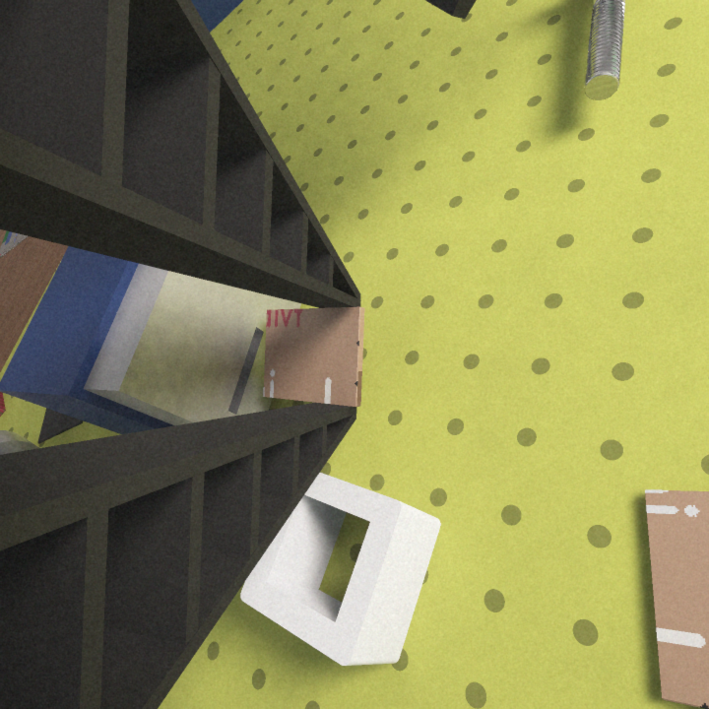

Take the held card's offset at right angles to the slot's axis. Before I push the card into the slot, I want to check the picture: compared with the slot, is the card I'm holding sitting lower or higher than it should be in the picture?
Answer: higher
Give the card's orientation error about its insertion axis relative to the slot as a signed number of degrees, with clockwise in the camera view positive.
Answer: -23°
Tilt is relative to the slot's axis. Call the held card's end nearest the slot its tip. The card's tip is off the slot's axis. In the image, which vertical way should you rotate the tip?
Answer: Down
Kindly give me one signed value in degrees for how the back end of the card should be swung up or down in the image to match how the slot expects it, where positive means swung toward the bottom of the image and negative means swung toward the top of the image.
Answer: -2°
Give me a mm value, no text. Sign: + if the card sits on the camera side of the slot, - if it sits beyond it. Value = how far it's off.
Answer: -3.7
